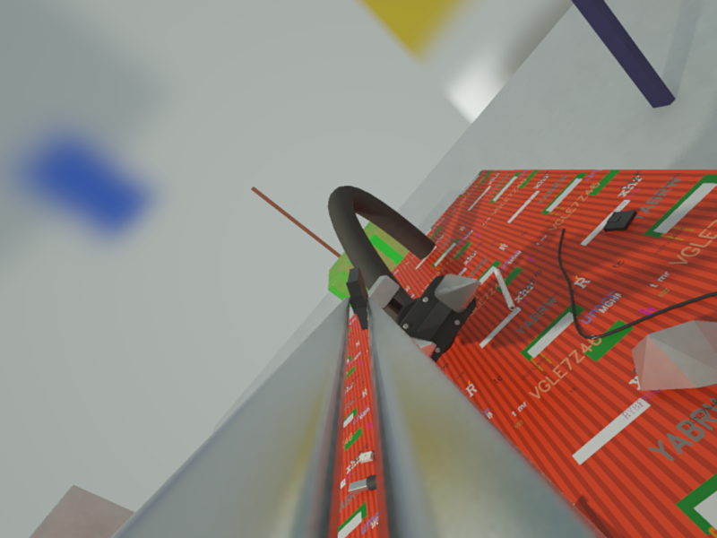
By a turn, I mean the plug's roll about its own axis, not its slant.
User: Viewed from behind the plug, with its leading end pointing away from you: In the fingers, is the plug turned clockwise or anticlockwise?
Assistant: anticlockwise
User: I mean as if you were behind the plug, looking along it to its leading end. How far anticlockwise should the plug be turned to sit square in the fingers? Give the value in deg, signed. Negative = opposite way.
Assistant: -17
